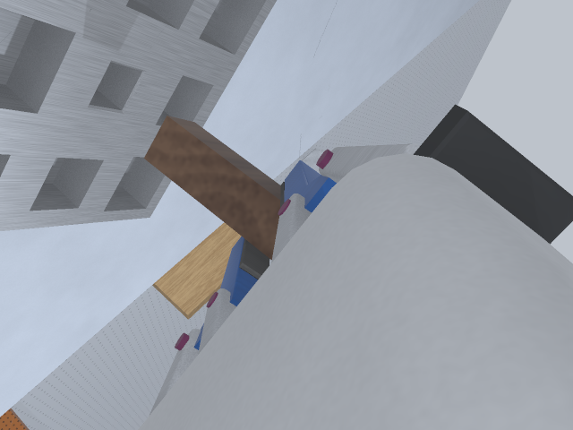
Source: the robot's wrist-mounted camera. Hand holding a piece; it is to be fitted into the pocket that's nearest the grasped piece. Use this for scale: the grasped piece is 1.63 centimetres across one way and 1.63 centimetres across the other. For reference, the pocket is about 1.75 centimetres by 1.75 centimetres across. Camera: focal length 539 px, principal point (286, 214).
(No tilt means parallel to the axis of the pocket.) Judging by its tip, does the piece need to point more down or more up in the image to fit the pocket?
up

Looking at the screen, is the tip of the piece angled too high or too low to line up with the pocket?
Too low

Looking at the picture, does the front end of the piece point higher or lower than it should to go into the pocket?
lower

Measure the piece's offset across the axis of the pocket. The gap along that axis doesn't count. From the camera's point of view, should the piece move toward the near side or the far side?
Toward the far side.
